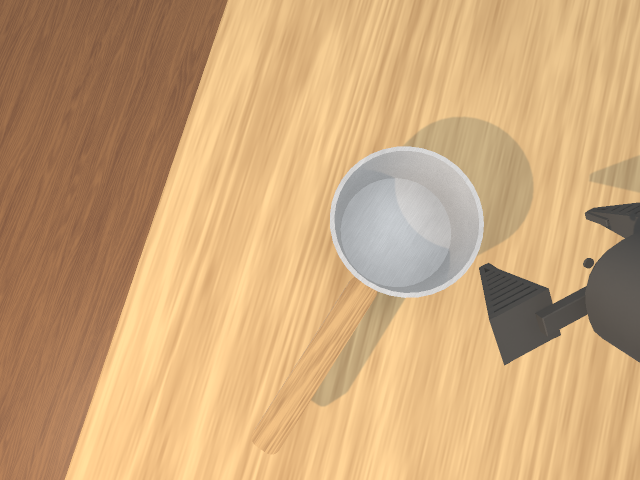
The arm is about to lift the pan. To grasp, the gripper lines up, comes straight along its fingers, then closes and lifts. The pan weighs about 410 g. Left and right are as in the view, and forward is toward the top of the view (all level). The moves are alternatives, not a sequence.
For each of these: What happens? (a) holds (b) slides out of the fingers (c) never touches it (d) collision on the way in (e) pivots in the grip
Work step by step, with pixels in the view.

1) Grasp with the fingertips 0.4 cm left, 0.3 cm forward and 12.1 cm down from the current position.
Open fingertips: (435, 276) and (504, 240)
Their height above the table: -0.8 cm
Way in: a finger hits the table at (440, 284).
Answer: d

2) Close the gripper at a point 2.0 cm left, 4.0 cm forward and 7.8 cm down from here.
Open fingertips: (425, 224) and (500, 185)
Their height above the table: 3.5 cm
Way in: clear.
The fingers overlap it by 2.3 cm from their tips.
Width at the pads: 0.6 cm
Once gripped, the pads press on it about 10° from head-on.
Weight: about 410 g
Center of mass: (391, 239)
That's more twist than the pads can resist.
Answer: e
